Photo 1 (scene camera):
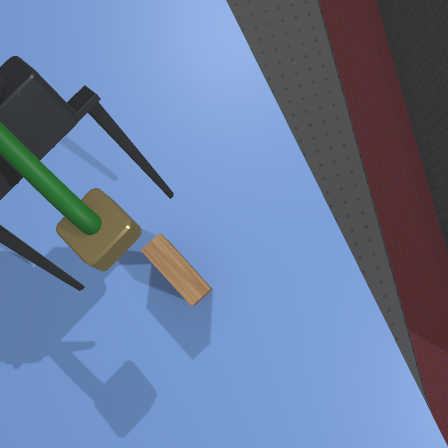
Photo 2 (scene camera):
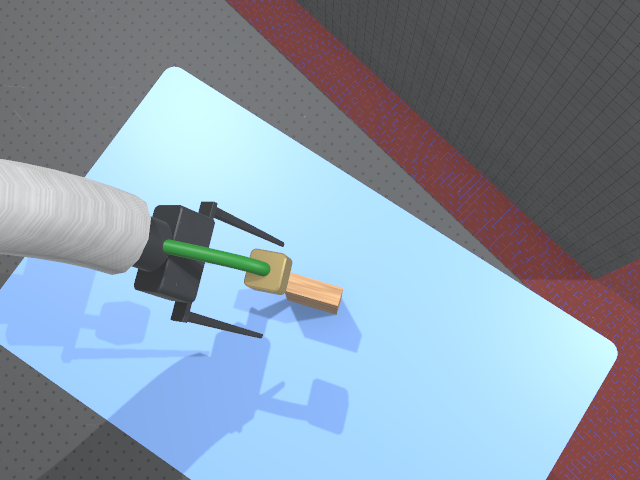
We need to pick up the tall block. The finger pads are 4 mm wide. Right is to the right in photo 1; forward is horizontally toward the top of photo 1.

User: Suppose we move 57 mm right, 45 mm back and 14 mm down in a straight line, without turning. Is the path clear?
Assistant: Yes.
